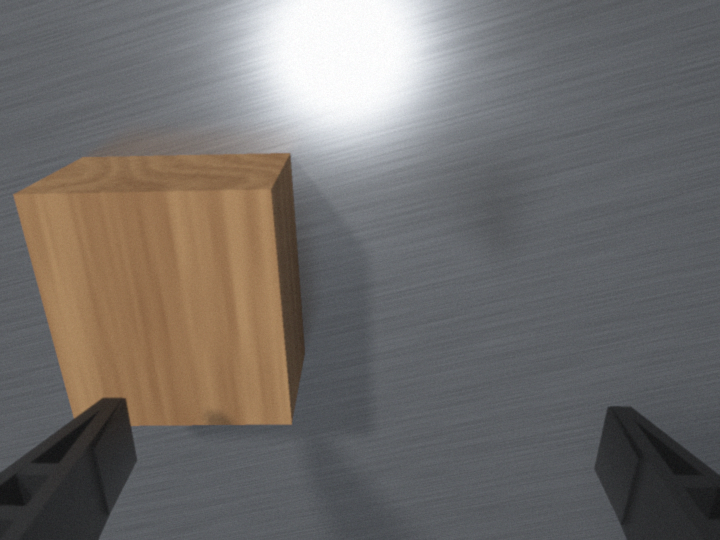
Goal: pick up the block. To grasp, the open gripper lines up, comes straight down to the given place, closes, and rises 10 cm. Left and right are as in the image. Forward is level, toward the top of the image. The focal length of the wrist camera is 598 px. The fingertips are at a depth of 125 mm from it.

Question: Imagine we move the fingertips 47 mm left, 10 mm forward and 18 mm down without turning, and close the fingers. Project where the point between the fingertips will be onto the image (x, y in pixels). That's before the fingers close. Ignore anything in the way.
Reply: [161, 344]

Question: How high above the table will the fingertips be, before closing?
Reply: 38 mm

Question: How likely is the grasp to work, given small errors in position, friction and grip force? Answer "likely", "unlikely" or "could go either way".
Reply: unlikely

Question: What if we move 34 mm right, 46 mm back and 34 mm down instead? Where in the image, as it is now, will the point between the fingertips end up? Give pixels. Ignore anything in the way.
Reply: [481, 485]

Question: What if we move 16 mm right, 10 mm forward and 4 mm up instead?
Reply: [445, 404]

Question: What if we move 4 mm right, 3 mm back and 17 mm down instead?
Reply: [382, 395]

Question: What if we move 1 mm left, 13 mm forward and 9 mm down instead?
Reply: [358, 359]
